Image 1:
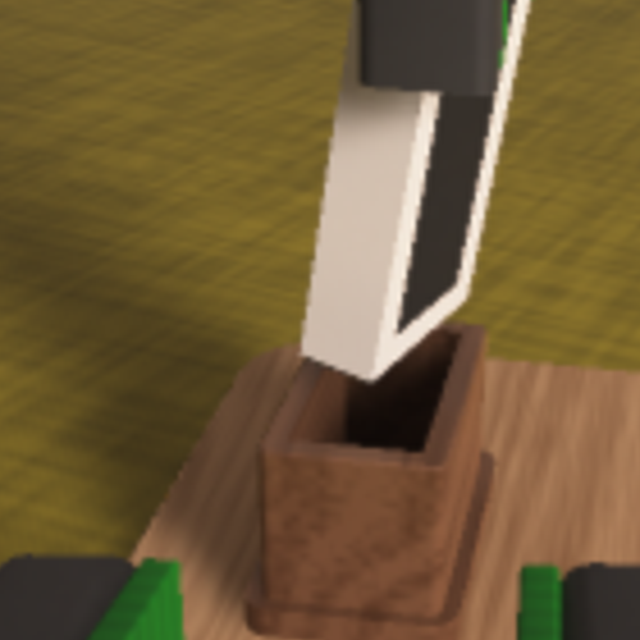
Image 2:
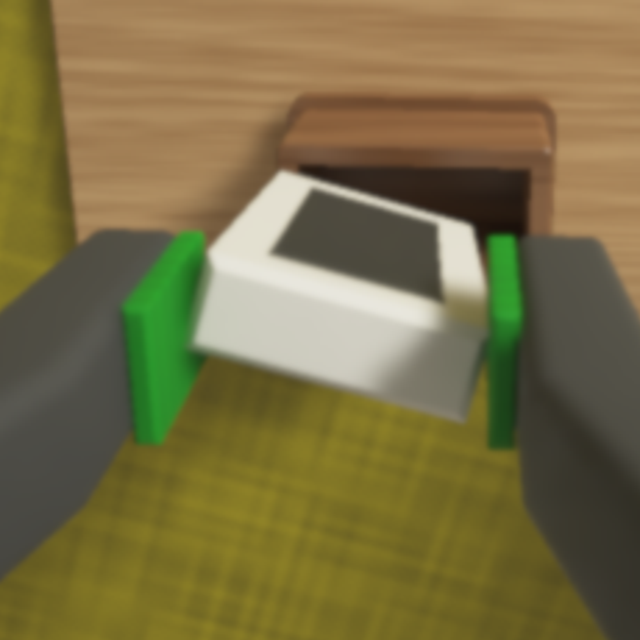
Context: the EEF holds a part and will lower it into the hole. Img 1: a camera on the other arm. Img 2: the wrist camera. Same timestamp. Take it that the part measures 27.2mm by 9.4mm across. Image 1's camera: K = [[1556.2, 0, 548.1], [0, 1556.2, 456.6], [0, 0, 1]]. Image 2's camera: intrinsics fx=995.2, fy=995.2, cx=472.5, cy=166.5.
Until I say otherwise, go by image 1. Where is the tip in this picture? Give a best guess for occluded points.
(386, 332)

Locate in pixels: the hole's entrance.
(381, 381)

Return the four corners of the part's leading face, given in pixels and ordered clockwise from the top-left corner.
(311, 361), (404, 287), (454, 306), (366, 383)

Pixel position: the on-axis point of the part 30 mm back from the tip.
(428, 103)

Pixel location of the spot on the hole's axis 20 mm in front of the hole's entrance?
(383, 225)

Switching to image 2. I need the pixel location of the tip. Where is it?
(367, 229)

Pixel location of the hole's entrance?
(414, 217)

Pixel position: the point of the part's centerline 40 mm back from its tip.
(346, 313)

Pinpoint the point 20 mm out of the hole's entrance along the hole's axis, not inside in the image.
(405, 273)

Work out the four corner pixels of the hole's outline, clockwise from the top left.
(297, 164), (531, 168), (528, 268), (301, 264)

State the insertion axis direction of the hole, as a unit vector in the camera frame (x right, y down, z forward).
[0.00, -0.30, 0.95]

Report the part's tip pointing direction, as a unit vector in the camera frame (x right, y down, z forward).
[-0.05, -0.15, 0.99]

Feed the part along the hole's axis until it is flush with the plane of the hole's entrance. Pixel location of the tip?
(370, 220)

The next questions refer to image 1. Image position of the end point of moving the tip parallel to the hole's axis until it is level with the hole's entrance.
(386, 358)

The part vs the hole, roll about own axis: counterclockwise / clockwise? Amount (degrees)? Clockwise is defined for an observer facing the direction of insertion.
clockwise, 16°

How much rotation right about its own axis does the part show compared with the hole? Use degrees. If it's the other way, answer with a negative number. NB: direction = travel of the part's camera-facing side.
-16

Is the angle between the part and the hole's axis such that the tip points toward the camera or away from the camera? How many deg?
away, 4°

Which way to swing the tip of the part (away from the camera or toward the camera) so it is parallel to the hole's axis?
toward

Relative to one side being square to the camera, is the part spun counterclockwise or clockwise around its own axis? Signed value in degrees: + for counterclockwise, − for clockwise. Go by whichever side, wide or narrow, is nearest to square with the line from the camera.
-22

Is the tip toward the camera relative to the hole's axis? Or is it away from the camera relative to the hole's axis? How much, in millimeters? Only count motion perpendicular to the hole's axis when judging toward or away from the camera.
away, 6.4 mm

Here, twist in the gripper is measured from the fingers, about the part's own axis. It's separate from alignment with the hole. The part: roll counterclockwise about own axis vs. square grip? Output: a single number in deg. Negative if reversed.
-16

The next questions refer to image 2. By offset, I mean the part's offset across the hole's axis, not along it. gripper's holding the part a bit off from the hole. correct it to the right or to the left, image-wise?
to the right

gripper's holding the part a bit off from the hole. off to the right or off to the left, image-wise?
to the left
